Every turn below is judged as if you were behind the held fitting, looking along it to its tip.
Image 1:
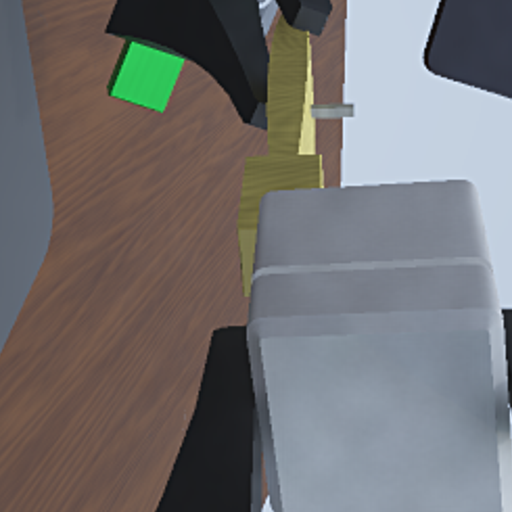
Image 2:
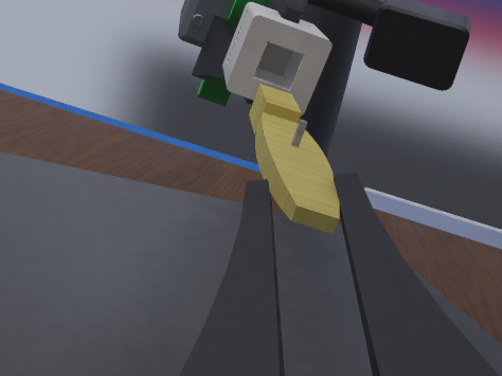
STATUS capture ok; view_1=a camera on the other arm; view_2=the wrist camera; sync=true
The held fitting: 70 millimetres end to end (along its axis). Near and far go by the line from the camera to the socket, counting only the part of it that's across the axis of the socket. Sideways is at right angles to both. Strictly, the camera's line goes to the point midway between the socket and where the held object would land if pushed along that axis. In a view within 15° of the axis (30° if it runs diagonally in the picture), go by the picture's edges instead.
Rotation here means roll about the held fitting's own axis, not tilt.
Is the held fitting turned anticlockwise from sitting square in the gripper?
No
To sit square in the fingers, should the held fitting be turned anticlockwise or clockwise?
Anticlockwise
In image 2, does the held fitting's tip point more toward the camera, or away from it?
Away
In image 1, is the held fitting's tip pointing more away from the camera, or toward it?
Toward
